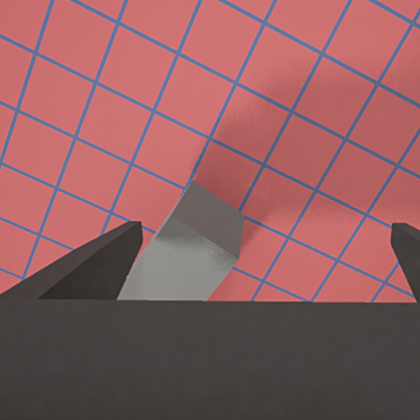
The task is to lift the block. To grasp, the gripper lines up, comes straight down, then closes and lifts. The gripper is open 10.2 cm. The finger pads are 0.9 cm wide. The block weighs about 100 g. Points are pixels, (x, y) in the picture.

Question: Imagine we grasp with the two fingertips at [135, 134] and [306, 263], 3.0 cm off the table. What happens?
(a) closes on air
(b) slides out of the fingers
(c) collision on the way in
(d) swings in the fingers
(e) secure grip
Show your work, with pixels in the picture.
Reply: Way in: clear.
Between the pads: nothing. They close 0.6 cm to the side of it.
Answer: a
